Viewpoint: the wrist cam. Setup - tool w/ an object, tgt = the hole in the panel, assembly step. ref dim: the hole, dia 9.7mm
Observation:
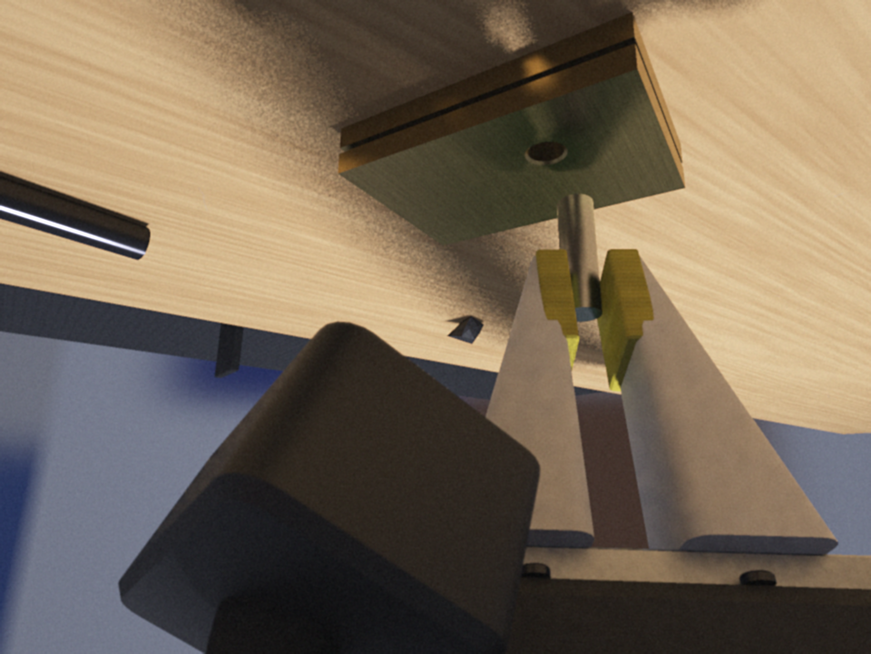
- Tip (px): x=574, y=204
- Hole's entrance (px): x=546, y=153
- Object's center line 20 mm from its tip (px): x=579, y=270
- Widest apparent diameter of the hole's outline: 37 px
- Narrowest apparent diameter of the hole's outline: 20 px
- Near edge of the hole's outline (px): x=545, y=143
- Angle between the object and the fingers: 18 degrees
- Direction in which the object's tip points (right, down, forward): [0.03, -0.93, 0.37]
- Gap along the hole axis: 12 mm
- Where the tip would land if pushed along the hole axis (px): x=572, y=164
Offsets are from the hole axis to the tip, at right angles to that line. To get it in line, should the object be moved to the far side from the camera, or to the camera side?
To the camera side, 7 mm.
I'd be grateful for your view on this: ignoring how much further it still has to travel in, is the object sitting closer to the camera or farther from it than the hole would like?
farther
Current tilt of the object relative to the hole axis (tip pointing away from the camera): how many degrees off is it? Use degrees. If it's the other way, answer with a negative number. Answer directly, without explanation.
6
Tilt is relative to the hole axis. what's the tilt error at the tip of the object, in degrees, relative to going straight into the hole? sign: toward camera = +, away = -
-6°
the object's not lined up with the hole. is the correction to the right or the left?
to the left
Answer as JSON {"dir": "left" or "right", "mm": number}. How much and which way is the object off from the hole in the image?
{"dir": "right", "mm": 7}
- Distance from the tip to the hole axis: 9 mm
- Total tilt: 6 degrees
